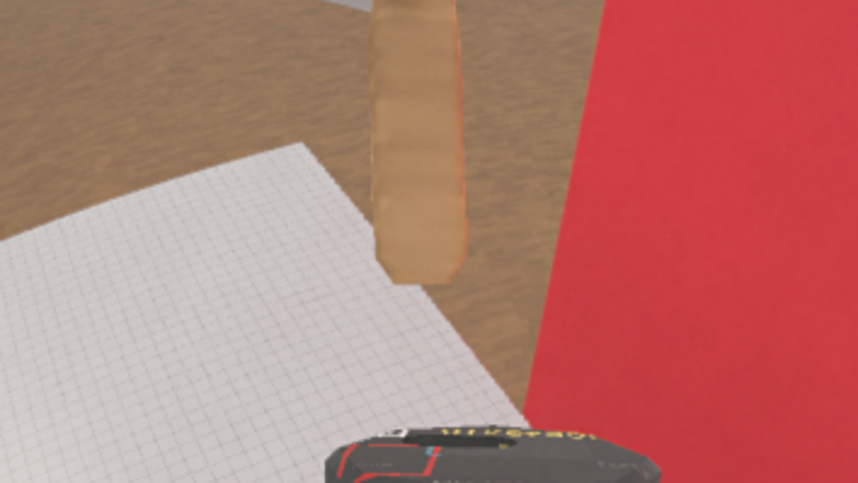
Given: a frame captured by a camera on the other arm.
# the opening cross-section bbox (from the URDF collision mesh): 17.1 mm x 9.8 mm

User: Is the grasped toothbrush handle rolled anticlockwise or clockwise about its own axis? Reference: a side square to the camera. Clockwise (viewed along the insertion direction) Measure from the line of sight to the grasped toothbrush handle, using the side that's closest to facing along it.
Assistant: Anticlockwise
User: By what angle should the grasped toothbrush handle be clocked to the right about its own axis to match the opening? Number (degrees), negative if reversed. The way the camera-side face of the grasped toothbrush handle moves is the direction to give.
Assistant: -22
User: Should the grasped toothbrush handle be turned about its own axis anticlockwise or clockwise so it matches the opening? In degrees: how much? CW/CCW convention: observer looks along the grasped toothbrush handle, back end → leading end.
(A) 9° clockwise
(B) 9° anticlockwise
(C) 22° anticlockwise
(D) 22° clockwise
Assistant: D
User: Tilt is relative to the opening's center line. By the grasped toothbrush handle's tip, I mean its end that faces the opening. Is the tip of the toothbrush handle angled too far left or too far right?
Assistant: Too far right
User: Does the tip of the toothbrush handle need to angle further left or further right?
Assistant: Further left
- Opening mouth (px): [458, 441]
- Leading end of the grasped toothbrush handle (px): [422, 284]
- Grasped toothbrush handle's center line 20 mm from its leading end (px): [417, 145]
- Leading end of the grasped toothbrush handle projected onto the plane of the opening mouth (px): [420, 442]
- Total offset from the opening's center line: 6 mm
